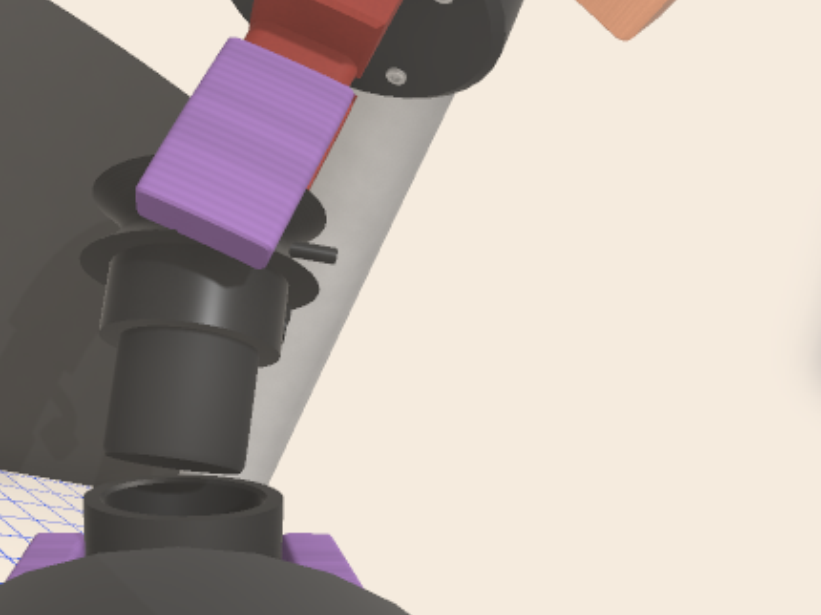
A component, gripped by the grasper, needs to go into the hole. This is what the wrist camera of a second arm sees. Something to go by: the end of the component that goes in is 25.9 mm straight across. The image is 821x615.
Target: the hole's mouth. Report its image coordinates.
(183, 494)

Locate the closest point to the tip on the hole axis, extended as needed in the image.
(183, 461)

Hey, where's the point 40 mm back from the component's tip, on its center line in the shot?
(202, 255)

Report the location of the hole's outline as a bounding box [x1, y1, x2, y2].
[103, 478, 262, 514]

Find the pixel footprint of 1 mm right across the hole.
5.4

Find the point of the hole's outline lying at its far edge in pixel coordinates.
(182, 478)

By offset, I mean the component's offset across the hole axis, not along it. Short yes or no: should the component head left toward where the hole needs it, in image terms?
No

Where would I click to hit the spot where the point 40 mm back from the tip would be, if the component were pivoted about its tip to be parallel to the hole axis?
(172, 239)

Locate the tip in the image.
(172, 463)

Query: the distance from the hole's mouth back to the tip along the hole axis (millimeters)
6.3 mm

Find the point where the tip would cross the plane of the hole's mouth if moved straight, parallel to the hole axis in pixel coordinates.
(172, 498)

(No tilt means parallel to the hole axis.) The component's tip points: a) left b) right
a

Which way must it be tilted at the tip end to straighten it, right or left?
right

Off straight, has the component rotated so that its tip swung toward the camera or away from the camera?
Toward the camera

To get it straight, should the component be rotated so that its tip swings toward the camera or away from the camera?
Away from the camera

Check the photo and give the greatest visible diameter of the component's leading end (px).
137 px

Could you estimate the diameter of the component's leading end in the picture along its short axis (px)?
11 px
